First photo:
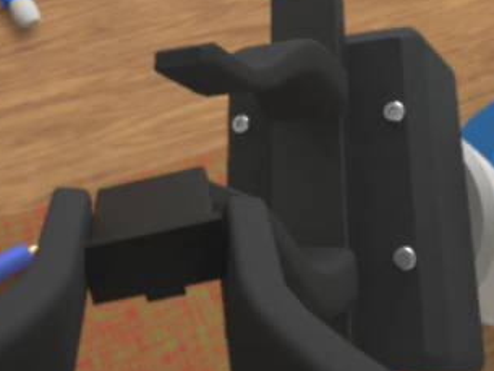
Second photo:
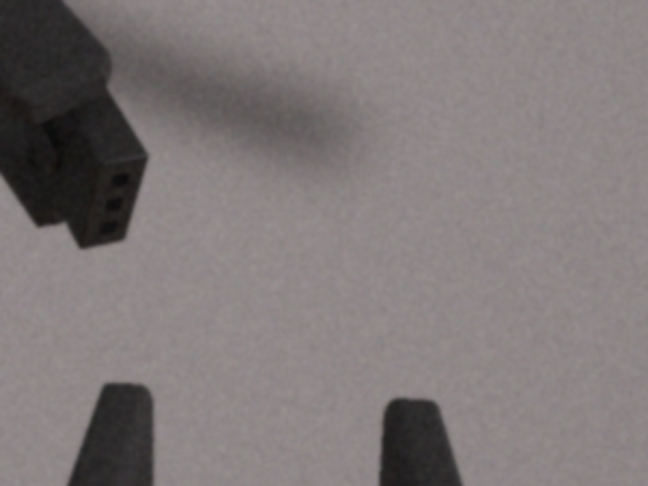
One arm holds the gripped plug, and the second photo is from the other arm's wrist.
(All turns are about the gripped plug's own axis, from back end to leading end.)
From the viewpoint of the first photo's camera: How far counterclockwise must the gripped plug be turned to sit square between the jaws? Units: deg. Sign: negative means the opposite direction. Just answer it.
-16
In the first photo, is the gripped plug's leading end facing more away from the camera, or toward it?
away
